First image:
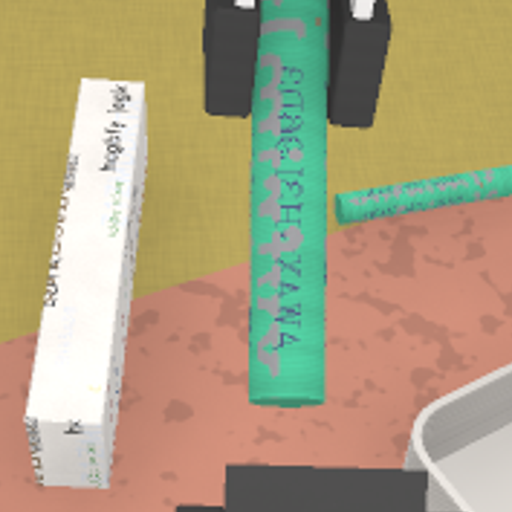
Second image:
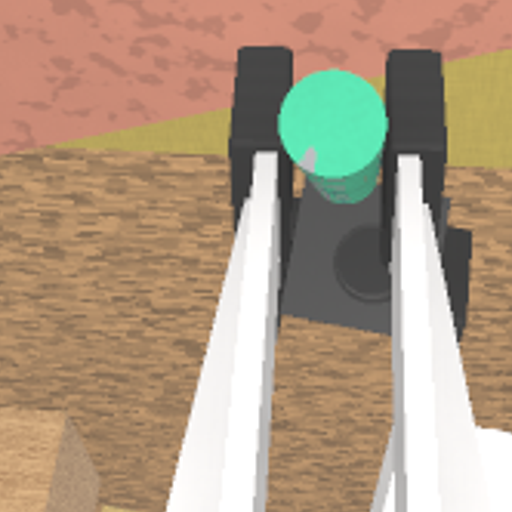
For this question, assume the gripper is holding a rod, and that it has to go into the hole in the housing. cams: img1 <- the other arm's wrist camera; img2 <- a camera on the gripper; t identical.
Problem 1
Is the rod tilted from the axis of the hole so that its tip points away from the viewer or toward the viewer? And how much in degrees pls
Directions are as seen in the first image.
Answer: toward, 1°
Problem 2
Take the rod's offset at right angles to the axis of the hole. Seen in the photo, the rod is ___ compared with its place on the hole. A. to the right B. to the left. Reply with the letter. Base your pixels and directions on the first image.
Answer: B
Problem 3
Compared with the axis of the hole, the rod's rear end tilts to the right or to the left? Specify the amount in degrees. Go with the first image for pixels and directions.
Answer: left, 1°
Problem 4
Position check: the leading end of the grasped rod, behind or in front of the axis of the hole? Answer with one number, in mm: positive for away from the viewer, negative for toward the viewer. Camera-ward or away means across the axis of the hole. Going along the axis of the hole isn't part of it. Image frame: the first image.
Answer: 13.5
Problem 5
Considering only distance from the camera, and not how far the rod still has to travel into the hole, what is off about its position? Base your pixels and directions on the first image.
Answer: It is too far from the camera
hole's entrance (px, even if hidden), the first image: (337, 473)
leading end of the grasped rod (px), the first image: (286, 402)
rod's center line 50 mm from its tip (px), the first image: (290, 44)
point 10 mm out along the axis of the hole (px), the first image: (340, 394)
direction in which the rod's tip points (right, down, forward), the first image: [-0.01, 1.00, -0.03]
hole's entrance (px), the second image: (373, 263)
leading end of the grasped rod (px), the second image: (344, 169)
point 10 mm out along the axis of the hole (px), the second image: (375, 264)
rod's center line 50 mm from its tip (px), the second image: (338, 143)
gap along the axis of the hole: 10.4 mm
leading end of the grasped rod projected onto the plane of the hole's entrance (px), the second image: (344, 172)
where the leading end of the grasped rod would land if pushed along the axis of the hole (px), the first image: (284, 477)
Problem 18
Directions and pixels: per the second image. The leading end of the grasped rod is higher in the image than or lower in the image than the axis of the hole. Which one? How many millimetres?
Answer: higher, 14.5 mm
